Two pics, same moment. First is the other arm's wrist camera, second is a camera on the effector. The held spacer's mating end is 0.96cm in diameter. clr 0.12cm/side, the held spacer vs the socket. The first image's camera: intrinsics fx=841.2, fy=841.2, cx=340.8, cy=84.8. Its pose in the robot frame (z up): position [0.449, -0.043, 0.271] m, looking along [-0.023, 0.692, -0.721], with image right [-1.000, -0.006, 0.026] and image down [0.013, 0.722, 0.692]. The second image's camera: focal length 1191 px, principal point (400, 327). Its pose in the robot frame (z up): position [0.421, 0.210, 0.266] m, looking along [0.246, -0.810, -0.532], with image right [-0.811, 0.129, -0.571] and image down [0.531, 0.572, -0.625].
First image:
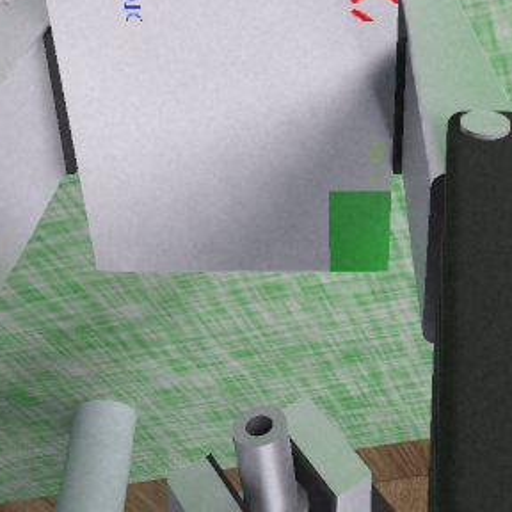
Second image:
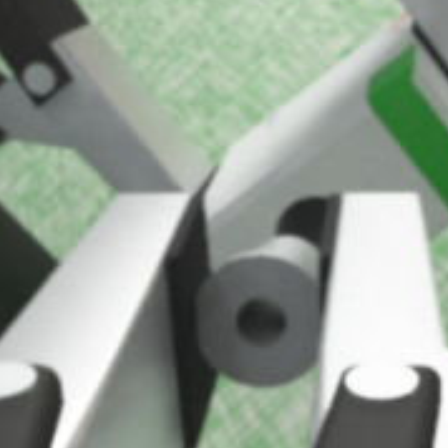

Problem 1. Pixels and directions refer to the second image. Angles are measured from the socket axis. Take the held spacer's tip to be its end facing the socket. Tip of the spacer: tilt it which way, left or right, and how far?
3° to the left
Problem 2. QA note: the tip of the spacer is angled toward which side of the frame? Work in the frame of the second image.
Right
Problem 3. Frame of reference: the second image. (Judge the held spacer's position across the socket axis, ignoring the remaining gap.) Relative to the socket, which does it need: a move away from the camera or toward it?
away
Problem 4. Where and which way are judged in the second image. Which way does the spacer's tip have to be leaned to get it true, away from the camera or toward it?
Toward
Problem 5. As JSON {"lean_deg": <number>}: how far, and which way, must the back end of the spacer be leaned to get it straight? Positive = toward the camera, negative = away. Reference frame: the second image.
{"lean_deg": -9}
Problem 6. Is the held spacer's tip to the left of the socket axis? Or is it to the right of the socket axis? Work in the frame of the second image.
Left
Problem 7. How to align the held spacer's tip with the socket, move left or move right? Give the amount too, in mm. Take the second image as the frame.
Right, 2.4 mm
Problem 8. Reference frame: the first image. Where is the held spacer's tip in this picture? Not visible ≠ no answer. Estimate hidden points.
(259, 425)
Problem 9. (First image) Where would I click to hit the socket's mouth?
(220, 229)
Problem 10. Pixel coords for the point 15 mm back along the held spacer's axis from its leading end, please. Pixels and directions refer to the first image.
(269, 490)
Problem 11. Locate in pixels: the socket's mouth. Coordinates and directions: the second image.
(317, 237)
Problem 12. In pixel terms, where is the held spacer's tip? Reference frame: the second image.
(286, 279)
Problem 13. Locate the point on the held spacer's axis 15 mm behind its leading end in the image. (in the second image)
(268, 311)
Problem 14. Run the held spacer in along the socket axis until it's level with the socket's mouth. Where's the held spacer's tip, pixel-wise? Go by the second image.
(313, 180)
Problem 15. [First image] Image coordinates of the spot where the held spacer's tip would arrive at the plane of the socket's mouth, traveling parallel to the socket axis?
(247, 258)
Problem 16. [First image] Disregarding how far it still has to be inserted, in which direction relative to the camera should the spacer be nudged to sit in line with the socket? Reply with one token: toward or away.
away
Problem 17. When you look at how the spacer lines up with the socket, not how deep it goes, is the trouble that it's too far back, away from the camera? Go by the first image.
No
